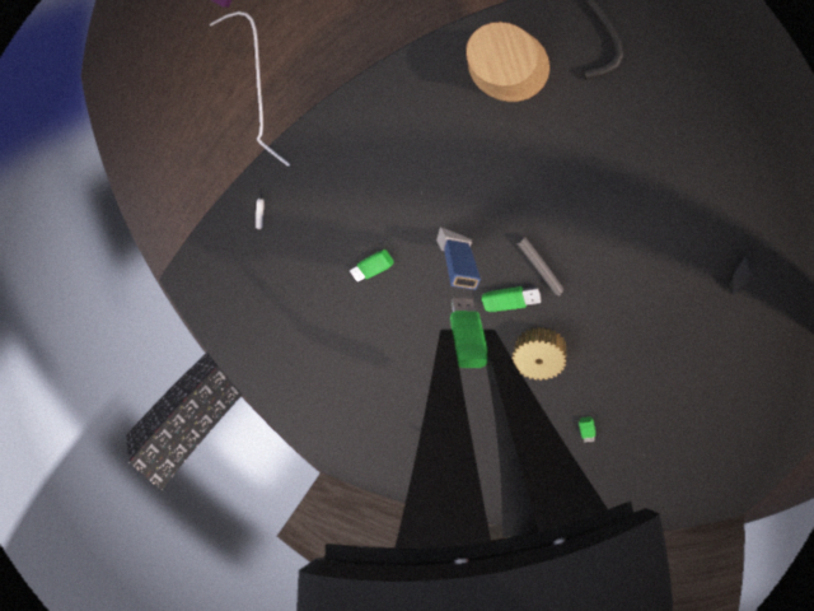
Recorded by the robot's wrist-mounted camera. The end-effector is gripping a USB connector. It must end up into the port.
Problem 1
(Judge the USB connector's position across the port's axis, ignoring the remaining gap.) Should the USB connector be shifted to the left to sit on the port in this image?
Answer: No
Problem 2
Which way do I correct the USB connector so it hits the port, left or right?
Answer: right
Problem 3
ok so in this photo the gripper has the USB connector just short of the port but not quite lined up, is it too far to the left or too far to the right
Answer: too far to the left
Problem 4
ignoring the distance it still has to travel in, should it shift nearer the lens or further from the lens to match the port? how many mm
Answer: nearer the lens, 3.4 mm
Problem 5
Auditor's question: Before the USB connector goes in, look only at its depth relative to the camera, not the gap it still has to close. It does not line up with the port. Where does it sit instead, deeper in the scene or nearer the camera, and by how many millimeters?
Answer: Deeper in the scene, 3.4 mm
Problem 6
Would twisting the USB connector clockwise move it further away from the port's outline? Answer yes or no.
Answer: No
